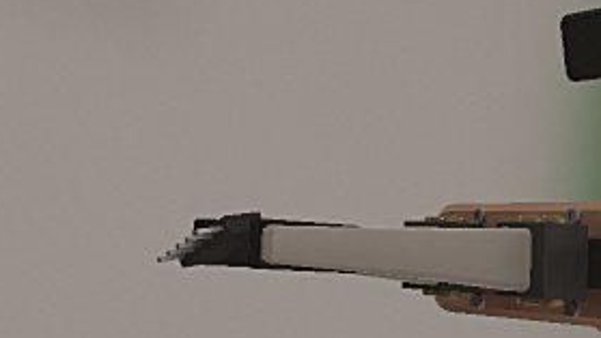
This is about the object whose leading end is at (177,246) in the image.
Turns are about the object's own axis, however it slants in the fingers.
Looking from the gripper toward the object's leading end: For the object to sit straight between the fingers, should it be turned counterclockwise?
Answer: yes
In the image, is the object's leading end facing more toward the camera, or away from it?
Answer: toward
